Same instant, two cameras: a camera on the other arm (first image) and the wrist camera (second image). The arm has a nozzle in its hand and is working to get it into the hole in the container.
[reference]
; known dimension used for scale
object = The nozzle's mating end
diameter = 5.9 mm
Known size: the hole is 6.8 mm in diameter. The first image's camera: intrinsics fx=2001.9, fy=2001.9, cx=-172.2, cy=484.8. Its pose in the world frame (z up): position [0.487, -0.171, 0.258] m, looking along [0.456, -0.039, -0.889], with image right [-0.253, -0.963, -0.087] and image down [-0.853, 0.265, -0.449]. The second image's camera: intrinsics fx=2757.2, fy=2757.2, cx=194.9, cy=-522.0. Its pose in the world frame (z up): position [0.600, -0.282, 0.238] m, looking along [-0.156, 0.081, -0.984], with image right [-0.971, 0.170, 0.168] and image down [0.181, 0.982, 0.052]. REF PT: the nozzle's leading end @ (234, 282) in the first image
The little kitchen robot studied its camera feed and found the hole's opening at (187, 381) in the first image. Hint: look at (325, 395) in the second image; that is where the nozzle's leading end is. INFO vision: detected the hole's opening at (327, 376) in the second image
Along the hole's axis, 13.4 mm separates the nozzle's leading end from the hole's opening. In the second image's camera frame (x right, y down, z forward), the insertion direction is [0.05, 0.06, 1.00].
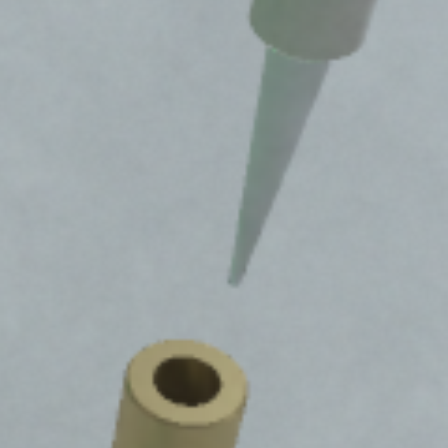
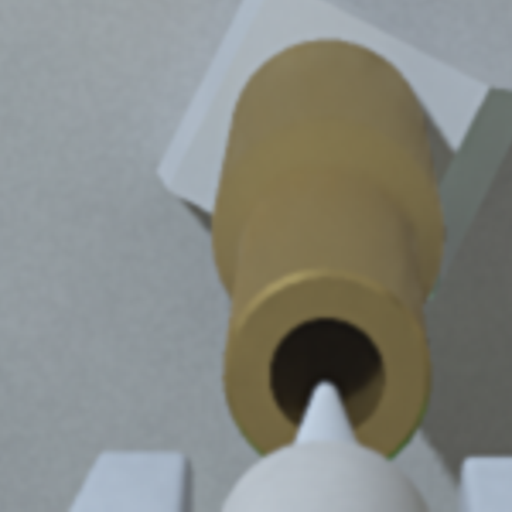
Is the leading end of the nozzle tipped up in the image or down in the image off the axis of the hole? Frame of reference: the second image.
down

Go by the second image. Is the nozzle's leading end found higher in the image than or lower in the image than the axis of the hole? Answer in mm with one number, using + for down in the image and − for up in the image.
-3

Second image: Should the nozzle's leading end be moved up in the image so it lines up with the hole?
no
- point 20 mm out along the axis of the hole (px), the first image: (219, 232)
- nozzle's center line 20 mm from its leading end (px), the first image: (281, 116)
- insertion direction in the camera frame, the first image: [-0.01, 0.64, 0.77]
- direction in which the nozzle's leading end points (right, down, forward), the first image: [-0.05, 0.64, 0.77]
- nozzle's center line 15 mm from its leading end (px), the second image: (326, 467)
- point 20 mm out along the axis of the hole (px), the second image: (326, 480)
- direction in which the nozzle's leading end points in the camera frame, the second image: [0.05, 0.10, 0.99]
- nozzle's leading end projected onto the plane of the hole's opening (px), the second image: (326, 332)
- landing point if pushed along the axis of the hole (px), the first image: (212, 379)

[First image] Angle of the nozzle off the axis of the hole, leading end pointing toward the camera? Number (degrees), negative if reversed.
1
